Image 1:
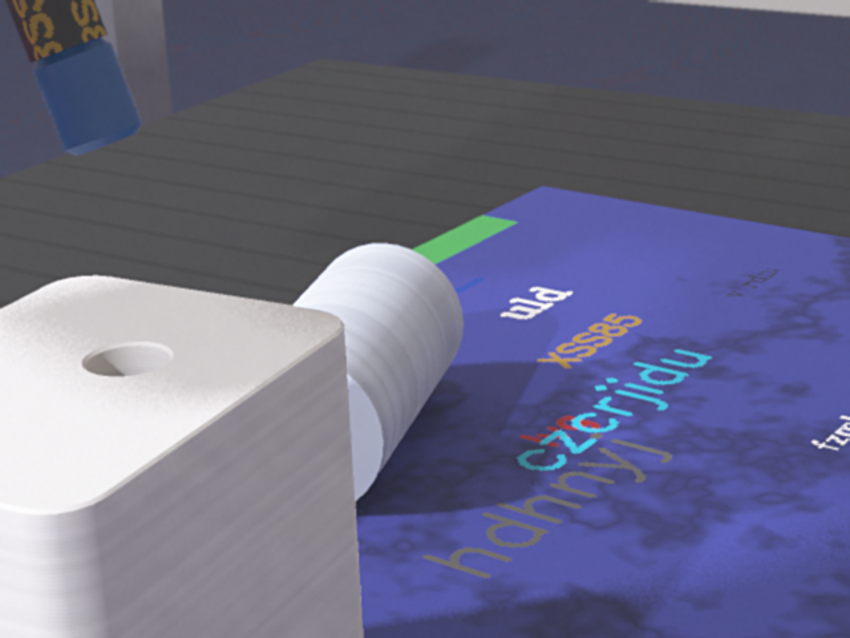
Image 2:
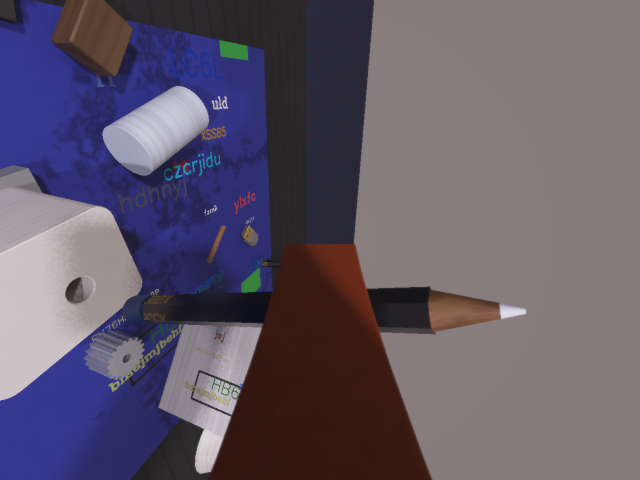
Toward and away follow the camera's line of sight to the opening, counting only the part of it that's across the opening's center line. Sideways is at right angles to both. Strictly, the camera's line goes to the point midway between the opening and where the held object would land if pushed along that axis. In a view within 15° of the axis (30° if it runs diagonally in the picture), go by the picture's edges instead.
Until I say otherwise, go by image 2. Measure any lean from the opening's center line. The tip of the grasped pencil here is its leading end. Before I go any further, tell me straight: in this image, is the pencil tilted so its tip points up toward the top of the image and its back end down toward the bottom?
No

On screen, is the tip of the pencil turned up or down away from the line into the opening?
down

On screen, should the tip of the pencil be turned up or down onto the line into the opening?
up

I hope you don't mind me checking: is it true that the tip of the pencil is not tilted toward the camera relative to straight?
Yes

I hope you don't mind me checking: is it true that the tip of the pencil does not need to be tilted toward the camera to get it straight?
No

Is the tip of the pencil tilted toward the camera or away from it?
away
